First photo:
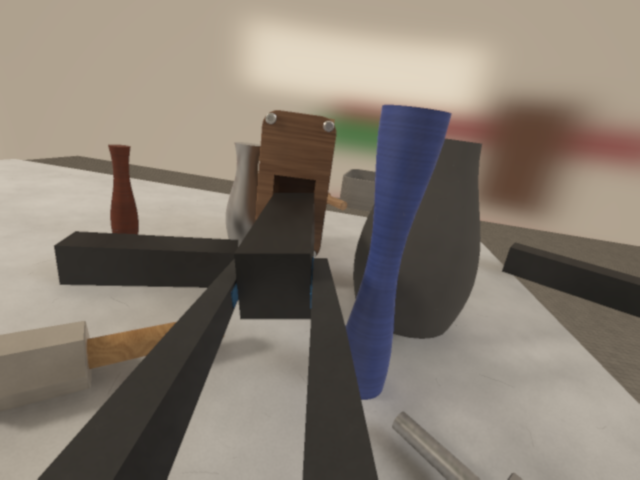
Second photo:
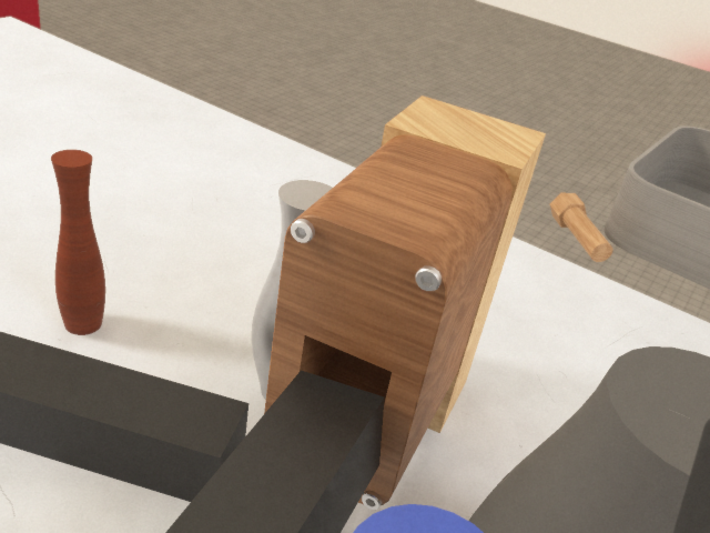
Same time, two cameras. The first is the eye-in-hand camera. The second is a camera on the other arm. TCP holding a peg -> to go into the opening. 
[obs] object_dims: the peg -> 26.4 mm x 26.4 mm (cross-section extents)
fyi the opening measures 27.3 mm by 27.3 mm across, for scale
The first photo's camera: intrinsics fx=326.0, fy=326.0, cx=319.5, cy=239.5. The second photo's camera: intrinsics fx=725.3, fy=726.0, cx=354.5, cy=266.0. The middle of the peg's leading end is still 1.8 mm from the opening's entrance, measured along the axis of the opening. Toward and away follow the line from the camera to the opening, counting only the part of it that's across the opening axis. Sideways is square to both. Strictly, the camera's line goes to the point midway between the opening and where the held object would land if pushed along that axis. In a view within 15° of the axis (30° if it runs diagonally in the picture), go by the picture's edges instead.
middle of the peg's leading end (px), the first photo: (294, 212)
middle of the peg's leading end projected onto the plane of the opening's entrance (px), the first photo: (294, 211)

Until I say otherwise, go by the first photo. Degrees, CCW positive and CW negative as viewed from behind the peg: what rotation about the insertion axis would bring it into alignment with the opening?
-7°

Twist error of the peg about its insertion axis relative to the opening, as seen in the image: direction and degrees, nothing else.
counterclockwise 7°
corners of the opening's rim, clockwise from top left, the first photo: (274, 174), (316, 180), (311, 220), (270, 215)
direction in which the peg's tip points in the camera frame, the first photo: [0.00, -0.33, 0.94]
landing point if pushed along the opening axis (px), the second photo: (343, 414)
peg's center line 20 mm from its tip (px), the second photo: (309, 463)

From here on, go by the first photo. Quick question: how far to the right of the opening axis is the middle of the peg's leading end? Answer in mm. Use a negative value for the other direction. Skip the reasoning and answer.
1.1

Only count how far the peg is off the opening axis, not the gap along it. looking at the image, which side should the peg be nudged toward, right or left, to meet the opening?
left
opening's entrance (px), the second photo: (340, 388)
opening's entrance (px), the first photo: (293, 197)
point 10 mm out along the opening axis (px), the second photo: (325, 409)
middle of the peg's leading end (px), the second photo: (340, 418)

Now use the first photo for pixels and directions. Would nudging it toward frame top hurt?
No

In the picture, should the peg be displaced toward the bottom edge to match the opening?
No
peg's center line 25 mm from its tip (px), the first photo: (291, 223)
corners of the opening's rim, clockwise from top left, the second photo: (304, 335), (392, 372), (375, 440), (294, 403)
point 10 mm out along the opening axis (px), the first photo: (291, 201)
